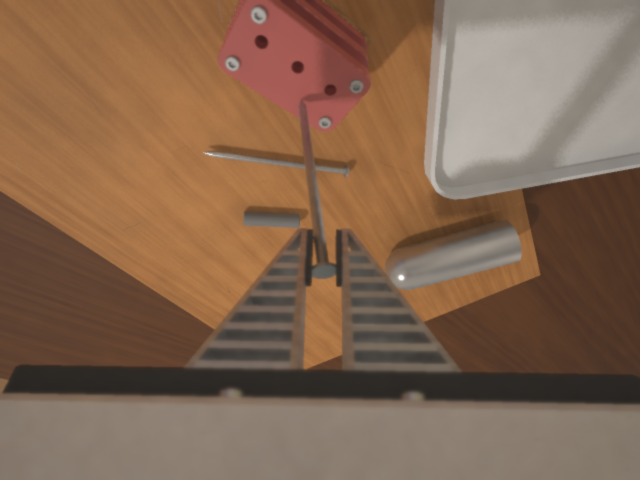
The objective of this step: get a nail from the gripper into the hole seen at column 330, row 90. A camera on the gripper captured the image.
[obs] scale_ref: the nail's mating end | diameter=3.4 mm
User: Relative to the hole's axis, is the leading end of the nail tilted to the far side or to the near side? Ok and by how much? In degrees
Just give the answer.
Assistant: Near side, 2°

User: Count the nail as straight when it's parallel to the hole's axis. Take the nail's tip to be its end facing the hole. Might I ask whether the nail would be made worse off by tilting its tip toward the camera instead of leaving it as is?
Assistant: Yes

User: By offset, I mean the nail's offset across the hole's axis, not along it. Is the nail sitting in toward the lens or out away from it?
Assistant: out

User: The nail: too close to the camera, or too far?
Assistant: Too far

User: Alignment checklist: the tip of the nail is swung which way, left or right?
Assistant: left

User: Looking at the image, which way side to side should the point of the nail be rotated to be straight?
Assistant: Right

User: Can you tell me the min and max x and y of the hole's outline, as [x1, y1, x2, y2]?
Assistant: [324, 84, 336, 95]

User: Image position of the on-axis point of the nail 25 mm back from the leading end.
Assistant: (306, 141)

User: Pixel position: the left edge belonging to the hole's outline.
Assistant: (324, 89)

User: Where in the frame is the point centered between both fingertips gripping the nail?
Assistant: (324, 233)

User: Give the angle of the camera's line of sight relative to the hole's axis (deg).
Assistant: 31°

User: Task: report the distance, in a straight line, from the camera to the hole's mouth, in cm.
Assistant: 15.2 cm

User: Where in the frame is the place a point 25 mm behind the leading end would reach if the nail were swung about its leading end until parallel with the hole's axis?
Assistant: (297, 139)

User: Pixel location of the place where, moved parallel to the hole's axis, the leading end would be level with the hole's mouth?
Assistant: (301, 99)
